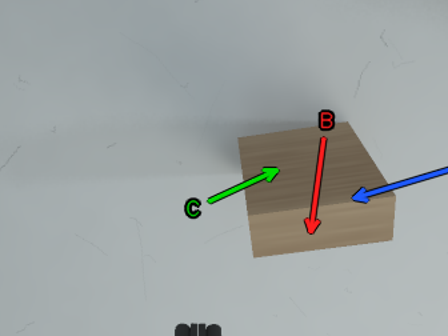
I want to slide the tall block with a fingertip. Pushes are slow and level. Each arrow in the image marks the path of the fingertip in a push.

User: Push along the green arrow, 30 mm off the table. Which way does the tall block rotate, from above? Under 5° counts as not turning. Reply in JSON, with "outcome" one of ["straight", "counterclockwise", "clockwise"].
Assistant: {"outcome": "clockwise"}
